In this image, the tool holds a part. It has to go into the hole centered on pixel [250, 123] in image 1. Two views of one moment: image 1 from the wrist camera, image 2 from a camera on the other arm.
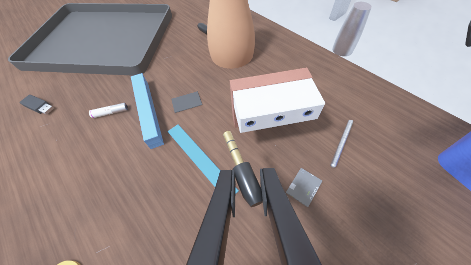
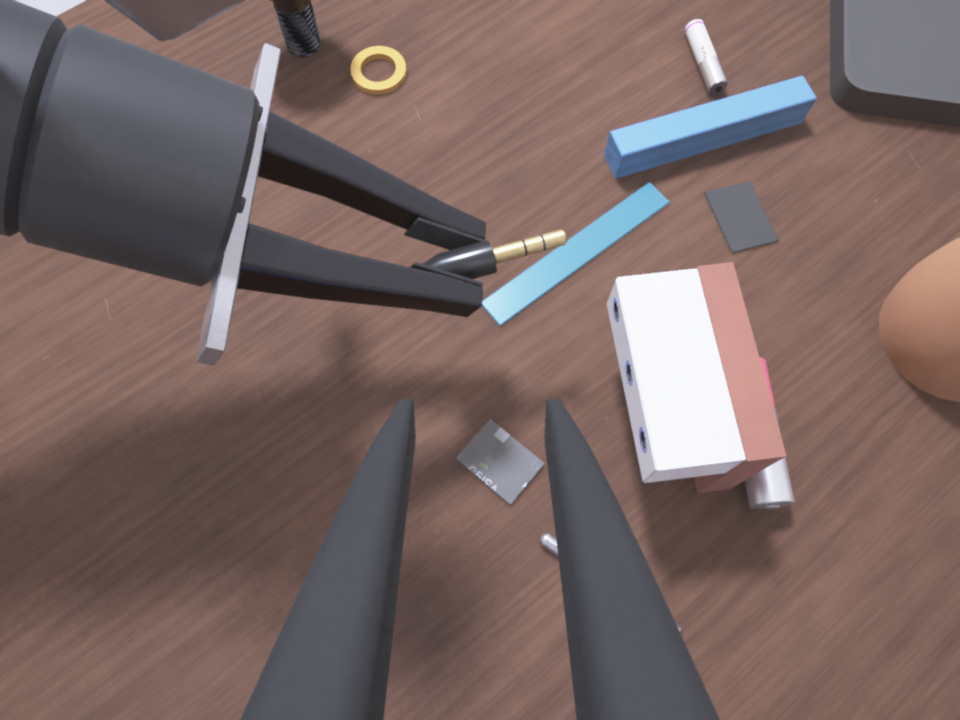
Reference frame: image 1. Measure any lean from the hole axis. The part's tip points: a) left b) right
a

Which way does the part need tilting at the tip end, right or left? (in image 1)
Right

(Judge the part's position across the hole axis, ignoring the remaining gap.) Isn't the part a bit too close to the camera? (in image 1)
Yes

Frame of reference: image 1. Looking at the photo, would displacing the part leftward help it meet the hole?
No

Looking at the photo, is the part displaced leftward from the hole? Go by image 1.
Yes

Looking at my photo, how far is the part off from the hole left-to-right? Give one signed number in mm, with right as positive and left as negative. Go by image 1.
-21 mm
